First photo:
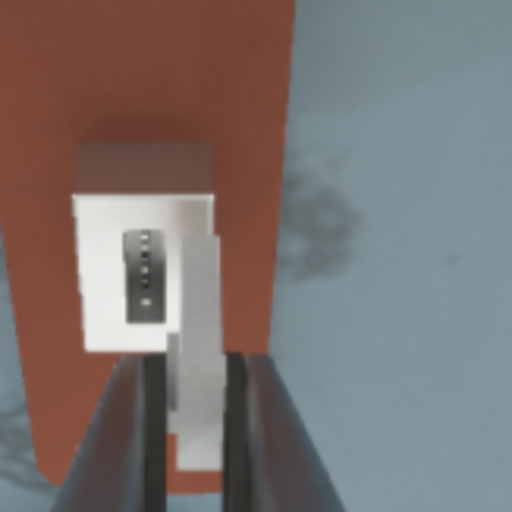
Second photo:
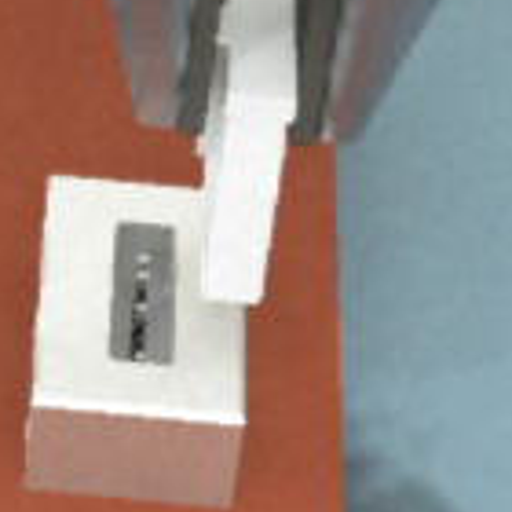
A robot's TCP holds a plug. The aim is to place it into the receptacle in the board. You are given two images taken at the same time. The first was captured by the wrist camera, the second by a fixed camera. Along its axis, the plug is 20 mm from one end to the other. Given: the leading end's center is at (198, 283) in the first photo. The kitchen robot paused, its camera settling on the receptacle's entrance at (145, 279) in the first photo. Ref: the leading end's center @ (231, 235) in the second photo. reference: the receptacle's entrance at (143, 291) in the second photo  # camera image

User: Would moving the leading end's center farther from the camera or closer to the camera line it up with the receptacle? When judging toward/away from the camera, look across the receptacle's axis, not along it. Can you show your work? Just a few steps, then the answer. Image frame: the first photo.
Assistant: The first photo: leading end at (198, 283), receptacle at (145, 279)
The second photo: leading end at (231, 235), receptacle at (143, 291)
Let g be the gap along the axis, d the offset away from the first photo's camera, and s the offset to the right in the first photo
s ≈ 6.4 mm
In the first photo it looks 0.3 mm out along the axis: 0.75 g + 0.66 d - 0.02 s = 0.3
In the second photo it looks 5.2 mm out along the axis: 0.78 g - 0.62 d + 0.03 s = 5.2
Solving: g = 3.6 mm, d = -3.5 mm
=> farther

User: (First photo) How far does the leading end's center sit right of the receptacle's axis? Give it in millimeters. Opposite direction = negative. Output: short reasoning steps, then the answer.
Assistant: Leading end at (198, 283), receptacle at (145, 279)
Gap along the axis ≈ 3.6 mm
Pushed straight in, it lands at (197, 260)
Its miss has a component of 53.0 px right
Scale that way ≈ 8.33 px/mm
Offset = 53.0 / 8.33 = 6.4 mm
=> 6.4
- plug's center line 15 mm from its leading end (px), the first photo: (200, 386)
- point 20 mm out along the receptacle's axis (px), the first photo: (142, 414)
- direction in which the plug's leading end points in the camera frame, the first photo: [0.00, -0.77, 0.64]
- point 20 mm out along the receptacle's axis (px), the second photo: (171, 81)
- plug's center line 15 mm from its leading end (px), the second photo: (254, 78)
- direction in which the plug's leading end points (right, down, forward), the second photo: [-0.07, 0.77, 0.63]
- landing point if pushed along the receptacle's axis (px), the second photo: (225, 271)
